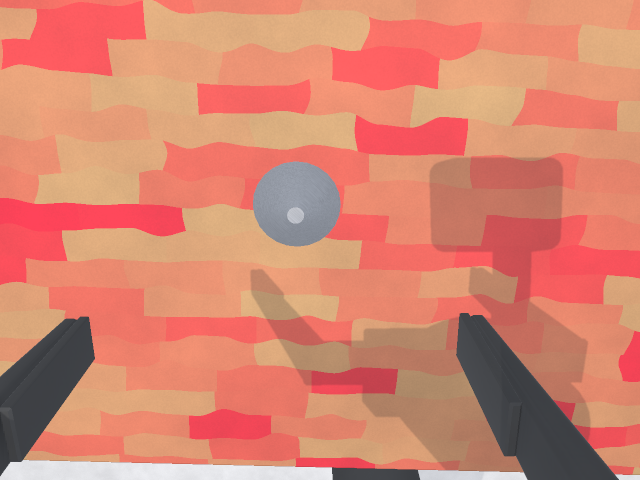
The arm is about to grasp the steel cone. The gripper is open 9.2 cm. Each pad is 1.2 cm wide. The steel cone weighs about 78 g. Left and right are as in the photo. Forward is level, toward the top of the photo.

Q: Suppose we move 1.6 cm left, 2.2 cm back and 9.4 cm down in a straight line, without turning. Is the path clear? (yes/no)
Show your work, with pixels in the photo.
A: Path of the gripper's tip: (275, 335) to (252, 276)
Height above the table: 13.2 cm to 3.8 cm
Nothing is in the way.
Answer: yes
